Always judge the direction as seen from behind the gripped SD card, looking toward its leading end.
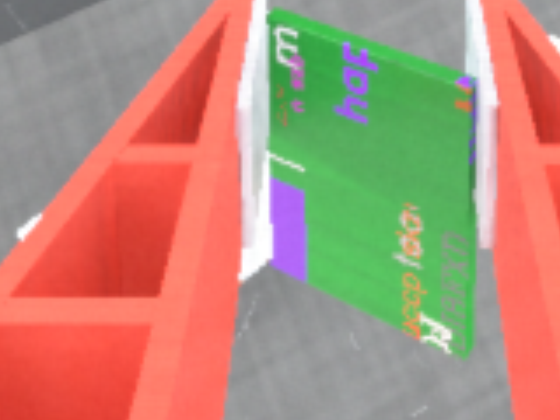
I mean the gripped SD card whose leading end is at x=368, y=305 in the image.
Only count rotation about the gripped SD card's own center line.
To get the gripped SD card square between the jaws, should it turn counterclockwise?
yes
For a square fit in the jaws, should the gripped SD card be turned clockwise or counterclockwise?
counterclockwise
